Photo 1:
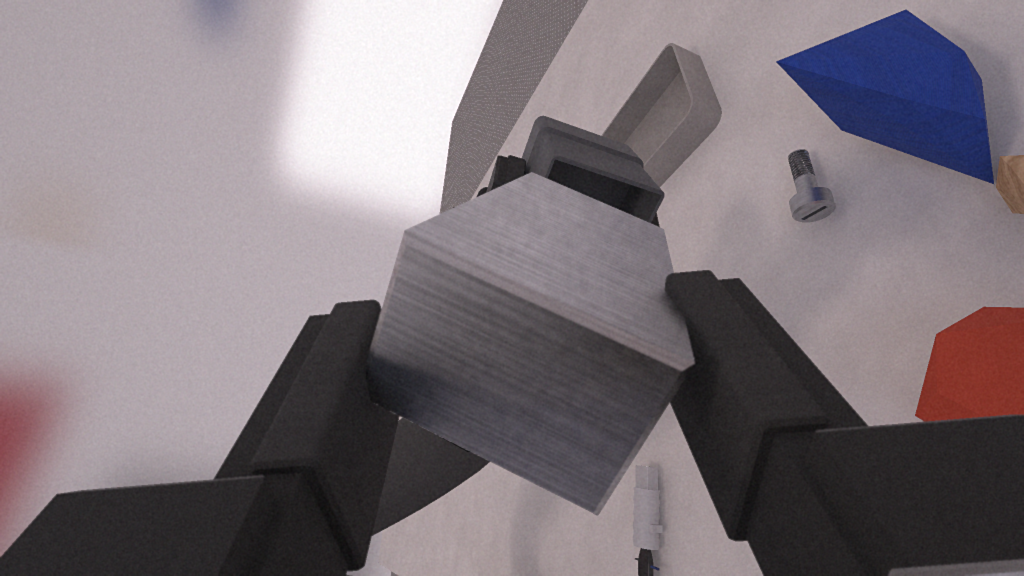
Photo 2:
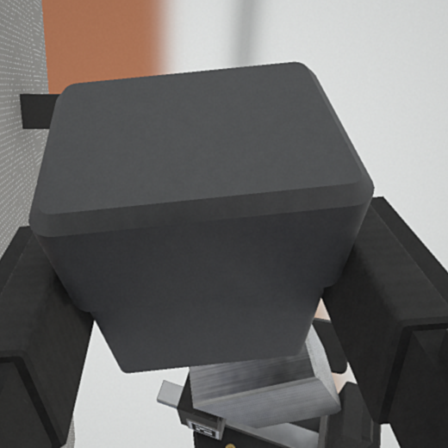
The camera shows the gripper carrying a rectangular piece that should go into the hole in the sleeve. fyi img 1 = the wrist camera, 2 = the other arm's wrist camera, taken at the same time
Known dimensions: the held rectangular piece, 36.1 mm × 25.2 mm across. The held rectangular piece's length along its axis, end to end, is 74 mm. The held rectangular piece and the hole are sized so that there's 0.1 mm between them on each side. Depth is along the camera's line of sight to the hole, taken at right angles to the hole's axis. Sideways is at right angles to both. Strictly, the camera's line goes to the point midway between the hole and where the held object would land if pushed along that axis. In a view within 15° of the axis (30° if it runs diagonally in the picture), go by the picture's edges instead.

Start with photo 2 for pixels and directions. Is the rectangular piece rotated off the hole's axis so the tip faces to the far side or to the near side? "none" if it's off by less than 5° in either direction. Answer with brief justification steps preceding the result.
Tip at (244, 346)
50 mm back along its center line: (279, 377)
If it were straight, that would be at (239, 399)
The difference has a component of 21.3 px to the far side
At about 2.77 px/mm, that's 21.3 / 2.77 = 7.7 mm
Its back end leans asin(7.7 / 50) = 9° that way, so its tip points to the near side
=> near side

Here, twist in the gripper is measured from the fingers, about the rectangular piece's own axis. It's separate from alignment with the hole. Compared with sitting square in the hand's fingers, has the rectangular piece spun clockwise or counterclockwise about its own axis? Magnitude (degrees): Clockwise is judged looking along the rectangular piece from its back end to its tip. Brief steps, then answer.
Across its tip, its midline runs from (190, 359) to (302, 332)
Square in the fingers, that would run from (192, 333) to (304, 362)
So it's rolled about 26° clockwise
=> clockwise, 26°

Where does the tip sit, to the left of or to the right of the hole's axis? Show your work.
Tip at (244, 346), hole at (205, 303)
Gap along the axis ≈ 29.4 mm
Pushed straight in, it lands at (249, 296)
Its miss has a component of 44.1 px right
Scale that way ≈ 4.32 px/mm
Offset = 44.1 / 4.32 = 10.2 mm
=> right

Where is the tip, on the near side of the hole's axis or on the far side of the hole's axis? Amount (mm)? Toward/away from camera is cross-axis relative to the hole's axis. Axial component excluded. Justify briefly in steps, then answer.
Photo 2: tip at (244, 346), hole at (205, 303)
Photo 1: tip at (577, 243), hole at (593, 214)
Let g be the gap along the axis, d the offset away from photo 2's camera, and s the offset to the right in photo 2
s ≈ 10.2 mm
In photo 2 it looks 12.6 mm out along the axis: 0.46 g - 0.88 d + 0.1 s = 12.6
In photo 1 it looks -6.8 mm across the axis (right is positive): 0.6 d - 0.8 s = -6.8
Solving: g = 29.5 mm, d = 2.3 mm
=> far side, 2.3 mm

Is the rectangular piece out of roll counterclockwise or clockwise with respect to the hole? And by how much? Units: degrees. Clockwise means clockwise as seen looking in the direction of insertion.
clockwise, 1°

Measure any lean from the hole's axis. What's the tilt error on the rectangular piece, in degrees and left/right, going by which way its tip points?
18° left

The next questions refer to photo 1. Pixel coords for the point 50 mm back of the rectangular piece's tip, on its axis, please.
(541, 312)

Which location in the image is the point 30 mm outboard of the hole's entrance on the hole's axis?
(612, 257)

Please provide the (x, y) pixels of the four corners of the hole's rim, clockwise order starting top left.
(555, 159), (661, 195), (626, 262), (526, 232)

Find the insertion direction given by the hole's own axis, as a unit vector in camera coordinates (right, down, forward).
[-0.03, -0.52, 0.85]

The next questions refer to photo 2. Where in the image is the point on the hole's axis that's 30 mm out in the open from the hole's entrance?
(208, 353)

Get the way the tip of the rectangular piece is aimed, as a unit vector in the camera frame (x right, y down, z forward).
[-0.37, -0.51, -0.77]

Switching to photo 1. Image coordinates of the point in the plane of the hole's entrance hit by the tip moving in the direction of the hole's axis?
(563, 202)

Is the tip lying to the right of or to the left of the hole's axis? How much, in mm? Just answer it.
left, 7.2 mm
